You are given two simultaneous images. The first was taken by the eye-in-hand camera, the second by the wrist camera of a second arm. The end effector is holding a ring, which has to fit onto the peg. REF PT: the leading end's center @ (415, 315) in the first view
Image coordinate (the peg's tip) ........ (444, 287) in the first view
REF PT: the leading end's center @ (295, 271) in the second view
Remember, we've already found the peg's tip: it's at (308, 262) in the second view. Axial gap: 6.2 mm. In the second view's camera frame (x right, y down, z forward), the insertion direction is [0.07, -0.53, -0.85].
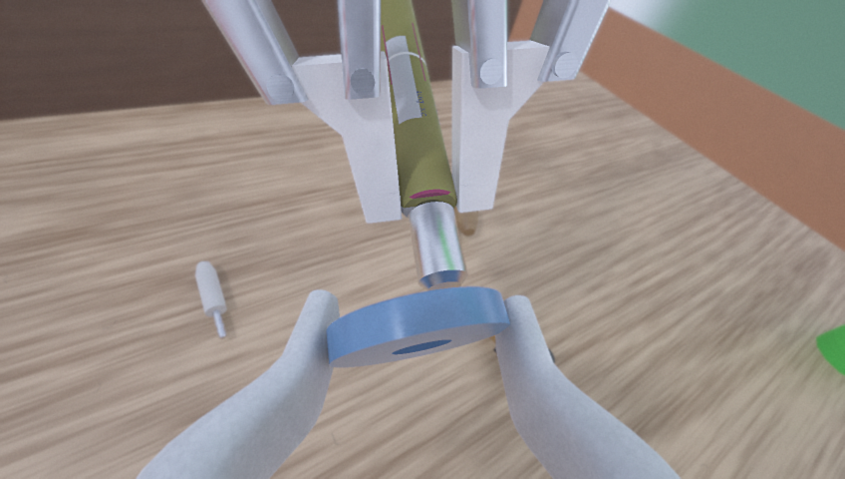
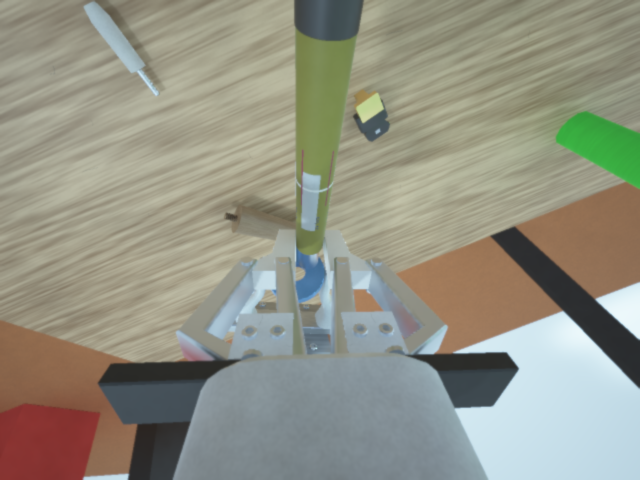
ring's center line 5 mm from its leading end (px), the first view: (420, 339)
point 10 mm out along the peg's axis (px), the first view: (452, 331)
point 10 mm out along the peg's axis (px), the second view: (307, 269)
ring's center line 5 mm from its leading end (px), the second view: (296, 274)
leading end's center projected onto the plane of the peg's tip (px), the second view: (295, 267)
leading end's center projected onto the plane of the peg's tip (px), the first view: (411, 287)
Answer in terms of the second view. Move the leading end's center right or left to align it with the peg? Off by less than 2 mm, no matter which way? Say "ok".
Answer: right
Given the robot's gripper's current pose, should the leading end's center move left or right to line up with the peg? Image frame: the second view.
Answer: right
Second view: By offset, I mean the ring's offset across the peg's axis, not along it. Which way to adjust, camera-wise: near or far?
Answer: Far.
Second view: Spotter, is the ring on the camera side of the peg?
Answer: Yes
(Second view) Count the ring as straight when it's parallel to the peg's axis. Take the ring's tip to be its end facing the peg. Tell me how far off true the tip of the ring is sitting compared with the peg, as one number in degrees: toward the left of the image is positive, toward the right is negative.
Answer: 3°
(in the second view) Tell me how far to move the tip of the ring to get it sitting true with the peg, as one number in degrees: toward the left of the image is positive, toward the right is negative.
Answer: -3°
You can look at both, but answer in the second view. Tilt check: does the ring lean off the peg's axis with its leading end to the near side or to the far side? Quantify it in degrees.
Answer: 2° to the near side
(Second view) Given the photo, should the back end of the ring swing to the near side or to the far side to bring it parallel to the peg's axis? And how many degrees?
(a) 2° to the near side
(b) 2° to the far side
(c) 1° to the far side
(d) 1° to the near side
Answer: a
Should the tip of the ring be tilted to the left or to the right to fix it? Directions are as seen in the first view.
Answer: The tip should be tilted to the right.
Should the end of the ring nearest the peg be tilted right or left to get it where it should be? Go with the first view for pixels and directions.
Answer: right
